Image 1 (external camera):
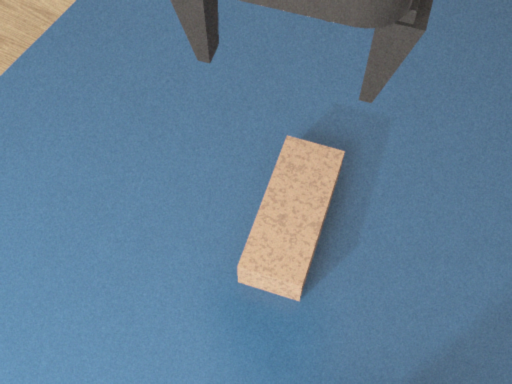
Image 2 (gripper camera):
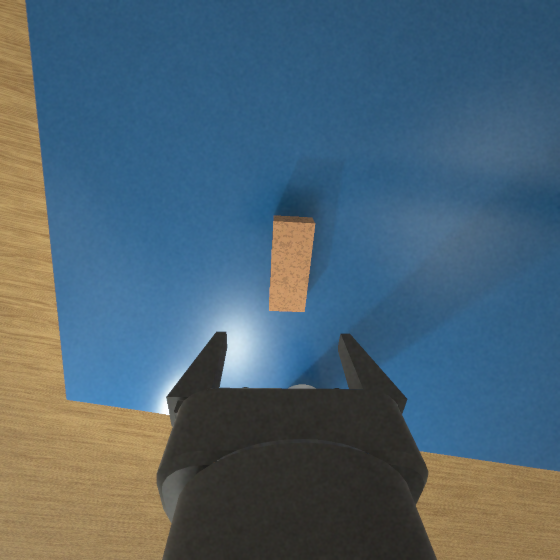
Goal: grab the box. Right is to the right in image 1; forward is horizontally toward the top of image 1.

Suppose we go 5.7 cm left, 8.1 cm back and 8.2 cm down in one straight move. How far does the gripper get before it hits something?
All the way
